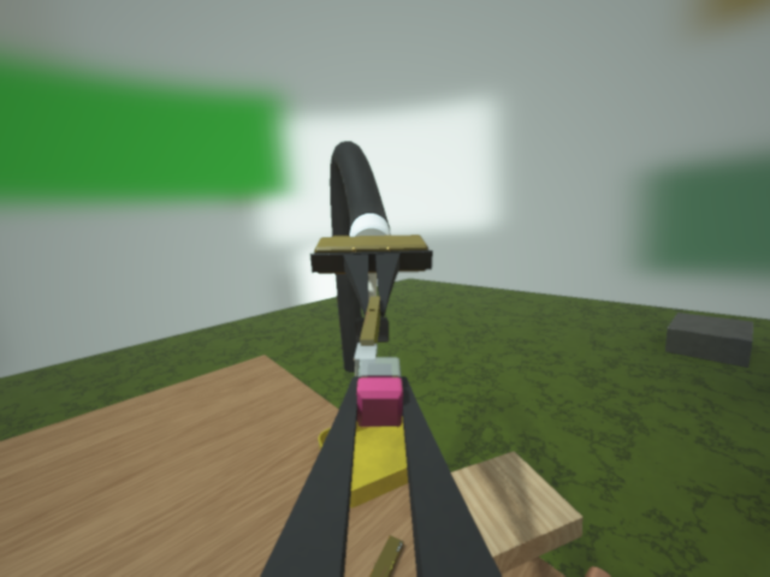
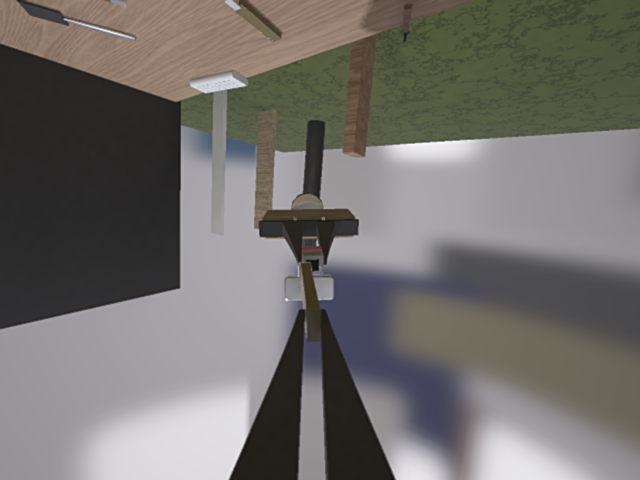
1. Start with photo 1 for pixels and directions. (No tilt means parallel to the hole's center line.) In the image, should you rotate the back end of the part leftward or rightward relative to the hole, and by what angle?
Leftward, 3°
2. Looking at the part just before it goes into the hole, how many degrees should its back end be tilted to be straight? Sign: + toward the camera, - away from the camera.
+4°
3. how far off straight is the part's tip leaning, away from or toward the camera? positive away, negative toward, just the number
-4°
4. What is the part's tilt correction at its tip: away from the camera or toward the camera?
The tip needs 4° away from the camera.
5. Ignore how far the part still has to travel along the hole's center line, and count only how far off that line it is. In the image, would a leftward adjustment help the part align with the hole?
No
